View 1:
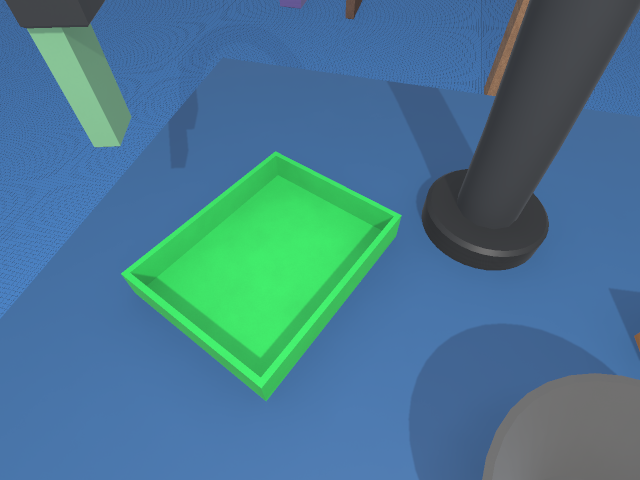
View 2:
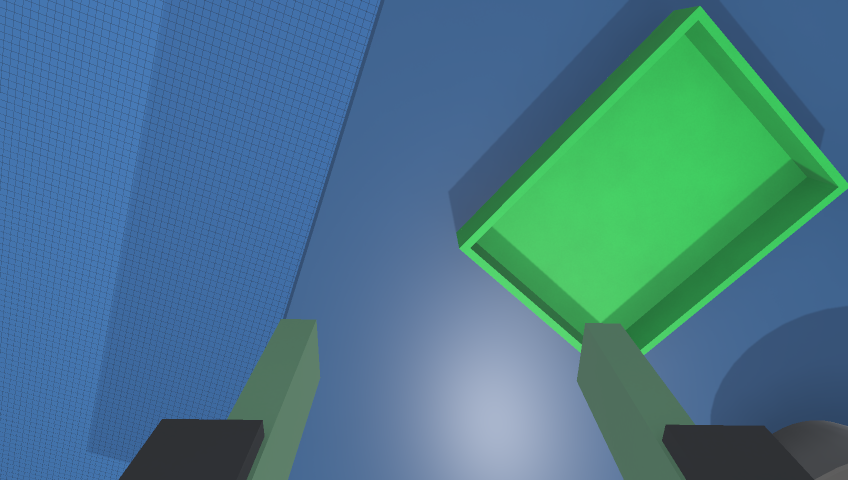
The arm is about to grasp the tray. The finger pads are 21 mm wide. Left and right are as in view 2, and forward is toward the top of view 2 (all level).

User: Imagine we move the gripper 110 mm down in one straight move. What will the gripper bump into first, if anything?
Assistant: Nothing

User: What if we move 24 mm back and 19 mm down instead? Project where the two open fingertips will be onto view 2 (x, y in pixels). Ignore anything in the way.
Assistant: (333, 374) and (557, 377)

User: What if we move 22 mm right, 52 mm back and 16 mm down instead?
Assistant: (395, 444) and (611, 446)

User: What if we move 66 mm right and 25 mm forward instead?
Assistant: (536, 276) and (811, 279)

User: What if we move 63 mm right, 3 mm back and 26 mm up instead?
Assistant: (537, 409) and (842, 413)
